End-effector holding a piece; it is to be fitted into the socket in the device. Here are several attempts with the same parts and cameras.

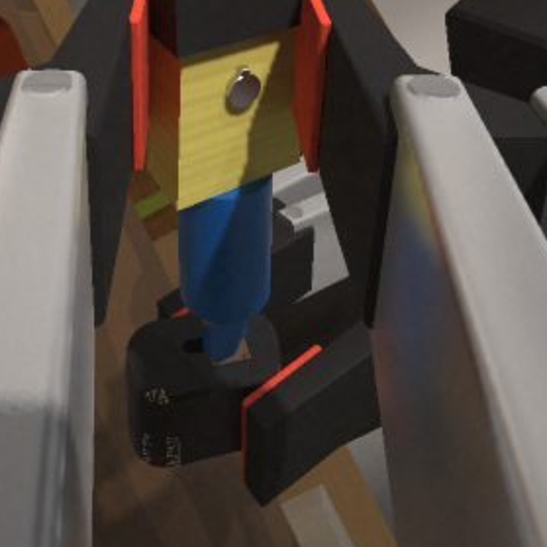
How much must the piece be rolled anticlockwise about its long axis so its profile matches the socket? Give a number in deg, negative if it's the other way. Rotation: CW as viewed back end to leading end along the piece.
-15
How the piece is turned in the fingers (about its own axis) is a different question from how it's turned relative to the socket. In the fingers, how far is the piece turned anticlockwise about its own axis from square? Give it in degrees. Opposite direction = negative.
29
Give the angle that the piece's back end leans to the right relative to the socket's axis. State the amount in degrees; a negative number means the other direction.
-2
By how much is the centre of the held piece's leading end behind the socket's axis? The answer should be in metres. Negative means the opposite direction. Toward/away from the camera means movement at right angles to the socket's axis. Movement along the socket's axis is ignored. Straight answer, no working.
-0.0129
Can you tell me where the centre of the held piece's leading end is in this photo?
[224, 357]
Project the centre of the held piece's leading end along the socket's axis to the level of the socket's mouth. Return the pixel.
[223, 401]

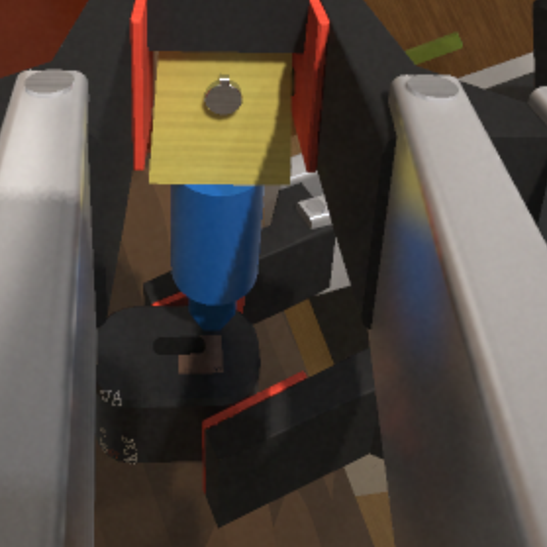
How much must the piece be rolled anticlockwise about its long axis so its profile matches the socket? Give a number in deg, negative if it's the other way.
2
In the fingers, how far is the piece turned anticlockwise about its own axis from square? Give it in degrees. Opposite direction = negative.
0
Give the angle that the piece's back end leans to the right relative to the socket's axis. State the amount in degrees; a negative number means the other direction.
0
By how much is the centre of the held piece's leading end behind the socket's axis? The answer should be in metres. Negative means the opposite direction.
0.0038
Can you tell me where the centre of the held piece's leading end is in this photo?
[211, 327]
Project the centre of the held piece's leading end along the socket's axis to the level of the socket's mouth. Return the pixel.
[211, 327]

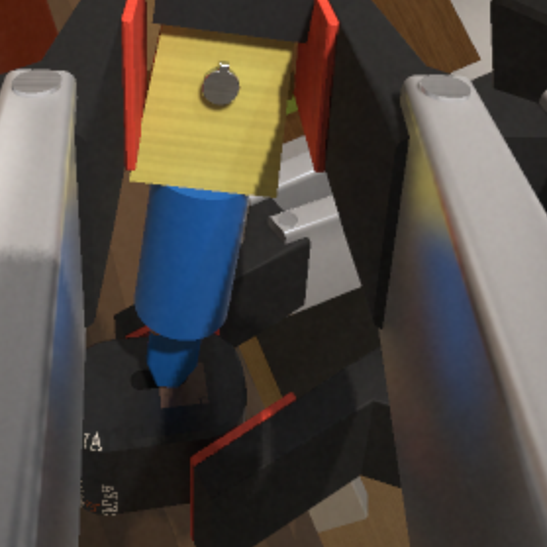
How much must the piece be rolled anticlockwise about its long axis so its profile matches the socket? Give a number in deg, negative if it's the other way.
8
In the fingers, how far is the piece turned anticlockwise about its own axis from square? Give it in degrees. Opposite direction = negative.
1
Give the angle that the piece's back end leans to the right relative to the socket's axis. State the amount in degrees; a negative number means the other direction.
7
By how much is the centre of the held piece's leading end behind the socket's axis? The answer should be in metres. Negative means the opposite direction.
-0.0015
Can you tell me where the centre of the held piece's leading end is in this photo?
[167, 384]
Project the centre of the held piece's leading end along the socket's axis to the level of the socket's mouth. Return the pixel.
[167, 385]

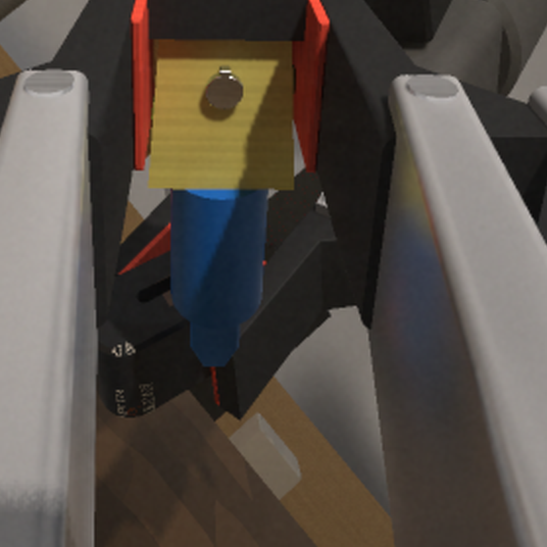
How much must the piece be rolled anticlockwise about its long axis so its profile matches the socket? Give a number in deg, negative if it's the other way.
29
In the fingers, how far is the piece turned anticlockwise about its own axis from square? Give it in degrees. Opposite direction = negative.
0
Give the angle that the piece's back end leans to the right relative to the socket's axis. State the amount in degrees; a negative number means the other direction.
5
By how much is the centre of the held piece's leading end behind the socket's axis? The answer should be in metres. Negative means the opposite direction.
-0.0217
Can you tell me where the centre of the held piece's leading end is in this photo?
[214, 364]
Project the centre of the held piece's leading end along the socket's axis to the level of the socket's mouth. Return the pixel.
[214, 373]

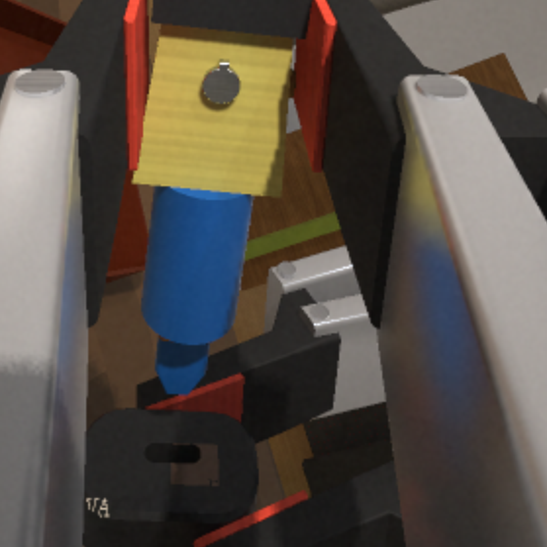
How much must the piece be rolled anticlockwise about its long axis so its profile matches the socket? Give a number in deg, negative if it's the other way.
0
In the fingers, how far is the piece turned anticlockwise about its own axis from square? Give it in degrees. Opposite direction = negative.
0
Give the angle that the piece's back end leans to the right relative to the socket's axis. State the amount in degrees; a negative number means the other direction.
3
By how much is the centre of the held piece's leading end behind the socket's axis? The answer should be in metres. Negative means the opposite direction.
0.0003
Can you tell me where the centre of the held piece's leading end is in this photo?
[177, 391]
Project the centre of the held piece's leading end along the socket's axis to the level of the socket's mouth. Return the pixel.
[172, 451]
